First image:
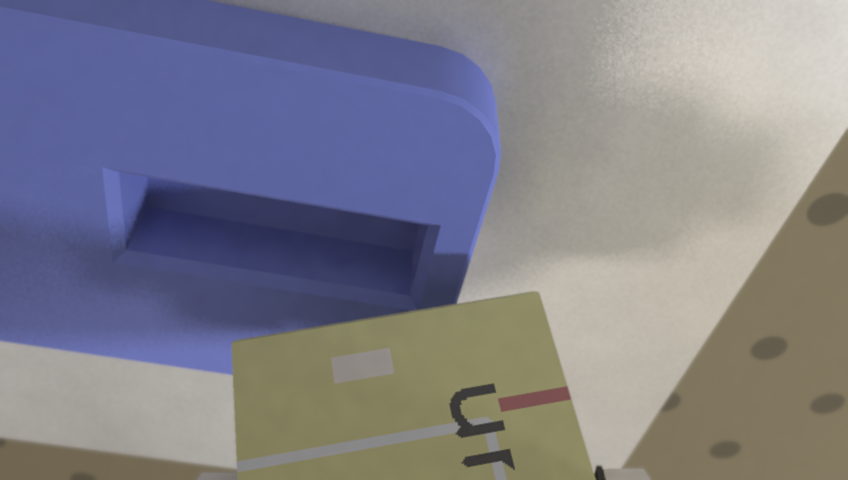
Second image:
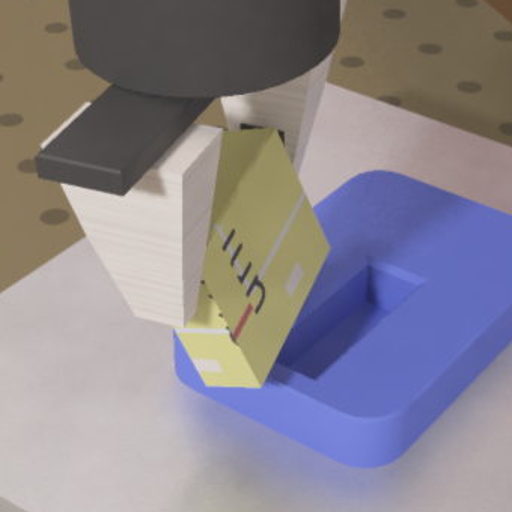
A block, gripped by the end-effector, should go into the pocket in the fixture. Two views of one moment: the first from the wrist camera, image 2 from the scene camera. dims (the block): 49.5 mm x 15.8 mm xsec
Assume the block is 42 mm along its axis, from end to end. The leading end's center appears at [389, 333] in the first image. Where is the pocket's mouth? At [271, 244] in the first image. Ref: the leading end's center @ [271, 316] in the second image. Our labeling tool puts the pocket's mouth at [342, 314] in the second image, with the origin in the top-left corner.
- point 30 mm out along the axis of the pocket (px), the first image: [229, 385]
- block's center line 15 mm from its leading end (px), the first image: [404, 419]
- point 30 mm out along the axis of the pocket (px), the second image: [347, 220]
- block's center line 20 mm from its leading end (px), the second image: [242, 259]
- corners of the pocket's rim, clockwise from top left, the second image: [260, 349], [368, 259], [418, 280], [314, 374]
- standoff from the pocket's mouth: 9.1 mm
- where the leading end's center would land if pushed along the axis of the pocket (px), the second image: [271, 344]
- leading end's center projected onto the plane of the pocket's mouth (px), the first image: [393, 296]
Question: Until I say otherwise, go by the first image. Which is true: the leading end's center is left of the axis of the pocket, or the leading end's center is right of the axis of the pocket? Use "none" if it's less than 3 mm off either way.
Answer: right
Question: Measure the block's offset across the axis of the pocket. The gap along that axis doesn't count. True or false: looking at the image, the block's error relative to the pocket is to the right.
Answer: True
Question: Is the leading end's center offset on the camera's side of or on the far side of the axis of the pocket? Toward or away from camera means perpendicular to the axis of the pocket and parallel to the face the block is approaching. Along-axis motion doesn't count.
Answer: far side
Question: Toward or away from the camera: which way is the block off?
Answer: Away from the camera
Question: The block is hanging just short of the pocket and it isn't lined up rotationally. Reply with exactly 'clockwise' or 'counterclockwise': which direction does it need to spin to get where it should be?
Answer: clockwise
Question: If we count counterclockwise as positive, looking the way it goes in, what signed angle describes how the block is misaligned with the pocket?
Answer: 13°
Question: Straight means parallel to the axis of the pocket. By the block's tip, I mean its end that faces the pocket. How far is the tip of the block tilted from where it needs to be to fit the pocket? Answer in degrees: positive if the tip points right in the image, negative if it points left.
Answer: -15°
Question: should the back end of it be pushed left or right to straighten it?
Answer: left
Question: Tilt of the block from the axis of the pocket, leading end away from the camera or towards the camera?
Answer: towards
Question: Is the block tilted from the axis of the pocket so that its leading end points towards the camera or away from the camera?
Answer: towards
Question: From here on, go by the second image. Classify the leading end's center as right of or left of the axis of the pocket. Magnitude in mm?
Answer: 18.5 mm left
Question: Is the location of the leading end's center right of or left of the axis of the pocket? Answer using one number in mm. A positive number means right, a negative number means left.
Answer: -18.5
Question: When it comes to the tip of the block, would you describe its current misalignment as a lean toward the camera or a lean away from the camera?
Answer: Away
